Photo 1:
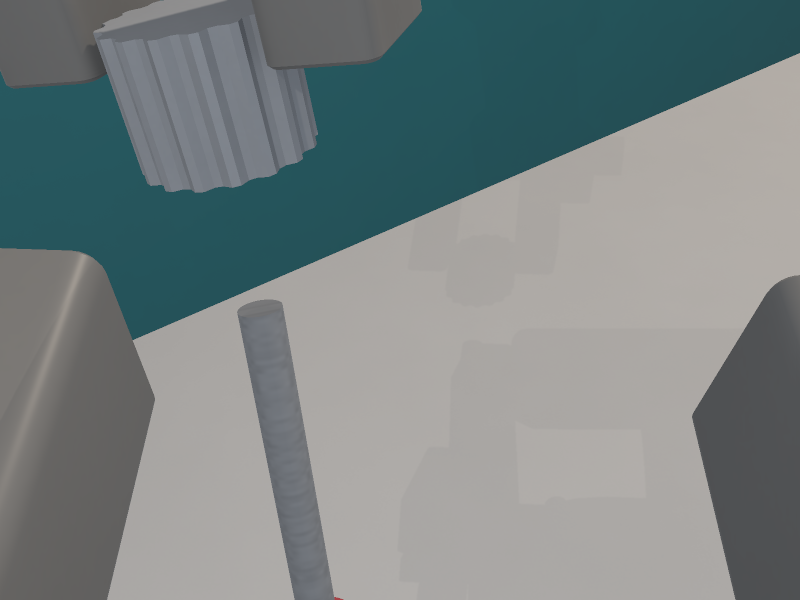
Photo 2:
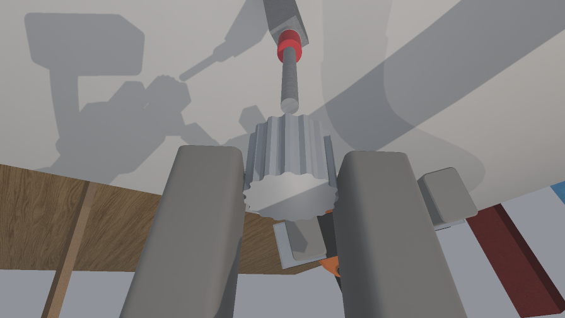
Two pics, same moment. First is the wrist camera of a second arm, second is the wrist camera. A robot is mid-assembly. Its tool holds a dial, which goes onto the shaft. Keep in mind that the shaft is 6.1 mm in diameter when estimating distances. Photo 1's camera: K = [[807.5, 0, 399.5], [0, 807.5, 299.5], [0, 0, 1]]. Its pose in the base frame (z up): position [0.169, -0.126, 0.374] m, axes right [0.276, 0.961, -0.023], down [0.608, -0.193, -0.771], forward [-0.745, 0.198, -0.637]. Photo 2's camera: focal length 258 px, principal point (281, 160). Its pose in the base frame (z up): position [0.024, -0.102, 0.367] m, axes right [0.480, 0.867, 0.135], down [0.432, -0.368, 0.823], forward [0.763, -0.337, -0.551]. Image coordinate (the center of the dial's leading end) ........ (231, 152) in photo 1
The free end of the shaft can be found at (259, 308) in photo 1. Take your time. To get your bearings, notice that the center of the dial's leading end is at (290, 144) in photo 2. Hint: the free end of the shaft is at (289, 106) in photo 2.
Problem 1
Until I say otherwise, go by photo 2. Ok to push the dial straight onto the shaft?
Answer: Not yet. Swing the dial's rear end 11 deg closer to the camera, pivoting on its leading end. Then slide it straight on.
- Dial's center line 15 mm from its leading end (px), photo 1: (197, 31)
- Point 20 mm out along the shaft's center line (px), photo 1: (232, 161)
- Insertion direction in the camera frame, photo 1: [0.11, 0.92, 0.37]
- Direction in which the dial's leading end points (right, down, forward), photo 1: [0.15, 0.83, 0.54]
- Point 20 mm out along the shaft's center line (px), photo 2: (289, 141)
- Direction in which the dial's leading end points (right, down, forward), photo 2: [0.02, -0.78, 0.62]
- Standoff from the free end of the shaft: 21 mm
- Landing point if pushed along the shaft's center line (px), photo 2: (289, 106)
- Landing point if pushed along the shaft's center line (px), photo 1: (260, 308)
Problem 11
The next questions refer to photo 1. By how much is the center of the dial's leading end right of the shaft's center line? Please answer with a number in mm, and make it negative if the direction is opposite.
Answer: 0
